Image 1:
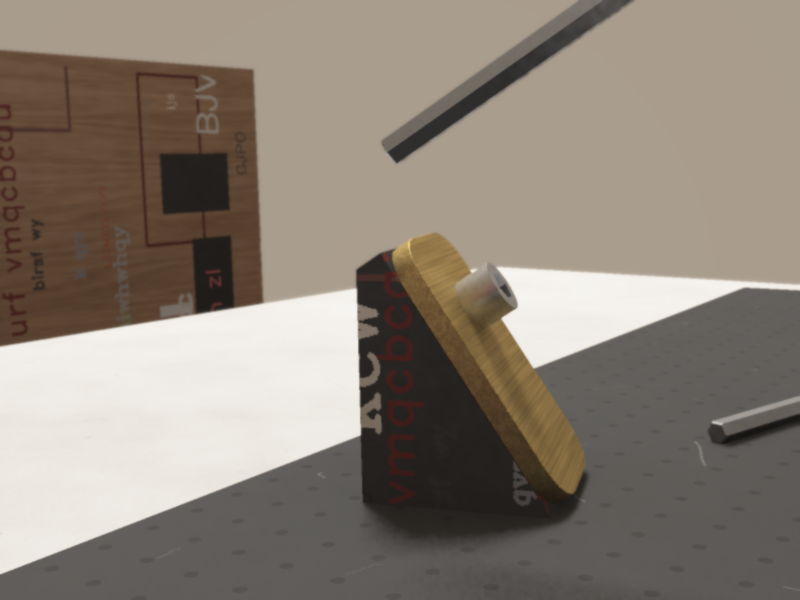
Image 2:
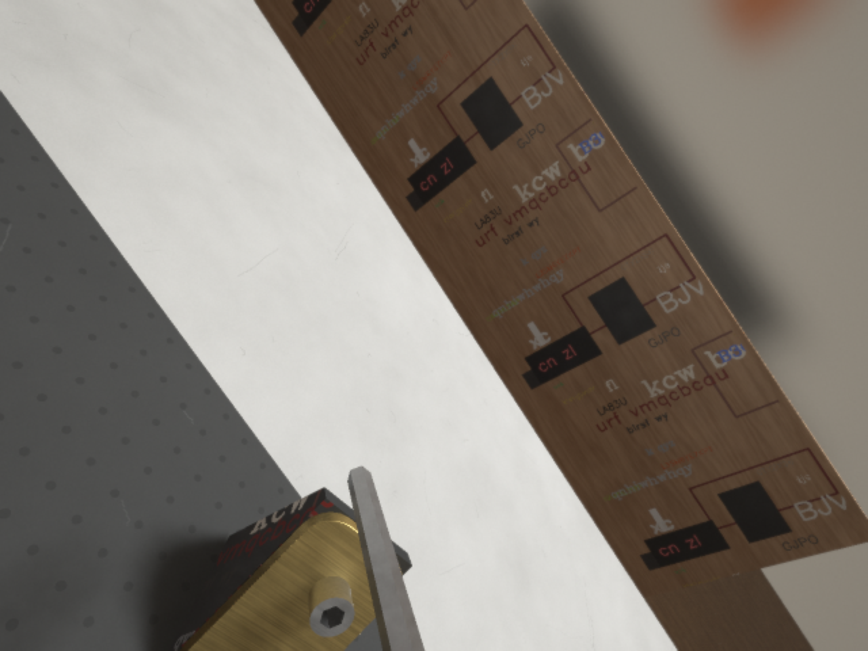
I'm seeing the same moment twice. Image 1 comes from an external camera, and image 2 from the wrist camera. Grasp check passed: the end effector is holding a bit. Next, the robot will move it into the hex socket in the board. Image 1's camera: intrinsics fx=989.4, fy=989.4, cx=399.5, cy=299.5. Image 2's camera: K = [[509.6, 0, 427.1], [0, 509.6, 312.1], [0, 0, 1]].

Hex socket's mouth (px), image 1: (502, 285)
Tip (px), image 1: (389, 152)
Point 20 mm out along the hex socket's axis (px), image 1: (581, 234)
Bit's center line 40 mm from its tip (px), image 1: (566, 28)
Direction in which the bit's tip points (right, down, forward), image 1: [-0.80, 0.51, 0.32]
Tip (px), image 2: (358, 476)
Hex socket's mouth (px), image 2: (332, 617)
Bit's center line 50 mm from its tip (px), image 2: (399, 635)
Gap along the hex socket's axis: 1 mm
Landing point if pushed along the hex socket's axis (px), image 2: (358, 473)
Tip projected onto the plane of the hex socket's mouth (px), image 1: (384, 156)

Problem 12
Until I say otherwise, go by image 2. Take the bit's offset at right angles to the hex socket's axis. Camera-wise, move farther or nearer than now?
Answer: Farther

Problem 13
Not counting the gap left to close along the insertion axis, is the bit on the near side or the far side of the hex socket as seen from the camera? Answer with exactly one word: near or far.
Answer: near

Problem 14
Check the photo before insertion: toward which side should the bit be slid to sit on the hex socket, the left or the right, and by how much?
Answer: The left, 13 mm

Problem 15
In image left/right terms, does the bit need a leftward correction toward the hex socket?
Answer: Yes

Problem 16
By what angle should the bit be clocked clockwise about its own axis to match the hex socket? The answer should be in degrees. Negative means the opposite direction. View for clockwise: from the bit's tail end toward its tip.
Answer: 2

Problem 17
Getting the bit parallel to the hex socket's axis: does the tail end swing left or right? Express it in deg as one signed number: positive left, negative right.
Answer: -1

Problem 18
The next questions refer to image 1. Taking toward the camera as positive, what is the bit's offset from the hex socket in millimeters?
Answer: 21 mm

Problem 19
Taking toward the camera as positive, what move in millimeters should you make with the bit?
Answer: -21 mm
